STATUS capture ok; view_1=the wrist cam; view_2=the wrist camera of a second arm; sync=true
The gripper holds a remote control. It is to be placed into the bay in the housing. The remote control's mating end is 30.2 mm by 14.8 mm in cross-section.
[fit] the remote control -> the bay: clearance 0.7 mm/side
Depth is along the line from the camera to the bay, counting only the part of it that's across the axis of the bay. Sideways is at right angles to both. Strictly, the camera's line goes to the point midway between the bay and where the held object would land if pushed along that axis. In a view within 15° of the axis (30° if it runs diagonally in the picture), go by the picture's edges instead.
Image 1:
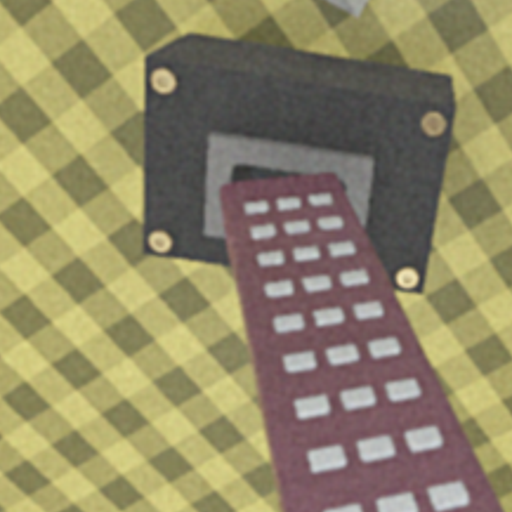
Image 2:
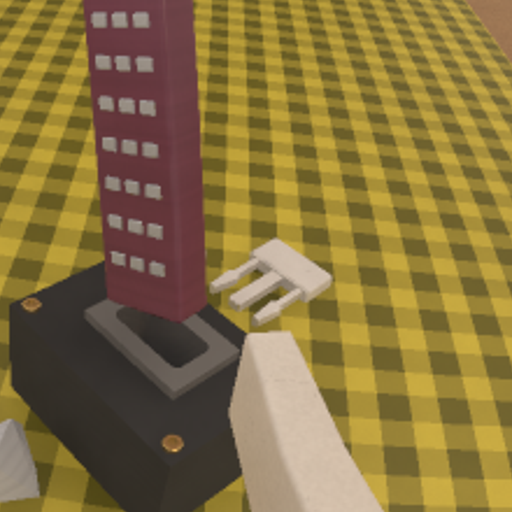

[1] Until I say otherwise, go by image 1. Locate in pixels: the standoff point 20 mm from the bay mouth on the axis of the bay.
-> [274, 225]
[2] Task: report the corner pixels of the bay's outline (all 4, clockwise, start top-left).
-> [231, 161], [347, 179], [340, 234], [228, 217]
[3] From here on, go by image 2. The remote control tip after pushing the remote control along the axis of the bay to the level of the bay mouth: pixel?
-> [151, 336]
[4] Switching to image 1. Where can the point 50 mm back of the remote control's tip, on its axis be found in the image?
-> [316, 306]
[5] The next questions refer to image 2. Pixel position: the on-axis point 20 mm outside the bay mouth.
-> [169, 285]
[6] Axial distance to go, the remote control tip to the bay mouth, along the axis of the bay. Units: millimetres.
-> 14.0 mm
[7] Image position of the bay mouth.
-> [161, 330]
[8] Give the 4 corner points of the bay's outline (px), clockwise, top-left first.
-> [111, 313], [148, 294], [212, 347], [175, 370]
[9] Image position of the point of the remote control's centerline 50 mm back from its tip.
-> [147, 150]
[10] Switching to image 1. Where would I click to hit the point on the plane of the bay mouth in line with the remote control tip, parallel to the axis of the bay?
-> [288, 183]
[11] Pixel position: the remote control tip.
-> [280, 201]
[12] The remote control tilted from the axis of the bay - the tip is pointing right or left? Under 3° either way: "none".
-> left
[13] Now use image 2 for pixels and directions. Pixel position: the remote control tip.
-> [156, 305]
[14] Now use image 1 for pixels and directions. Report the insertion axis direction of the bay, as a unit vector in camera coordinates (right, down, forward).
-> [0.01, -0.44, 0.90]
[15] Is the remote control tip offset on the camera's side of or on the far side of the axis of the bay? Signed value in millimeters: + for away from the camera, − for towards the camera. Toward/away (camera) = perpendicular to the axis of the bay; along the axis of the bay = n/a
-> -4.1
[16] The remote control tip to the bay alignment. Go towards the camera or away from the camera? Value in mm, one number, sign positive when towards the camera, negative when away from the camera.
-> -4.1
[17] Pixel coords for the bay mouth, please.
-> [287, 198]
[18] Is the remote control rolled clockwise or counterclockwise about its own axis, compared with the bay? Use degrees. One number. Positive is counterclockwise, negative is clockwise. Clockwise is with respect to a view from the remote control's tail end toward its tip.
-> +9
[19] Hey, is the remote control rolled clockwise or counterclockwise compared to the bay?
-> counterclockwise
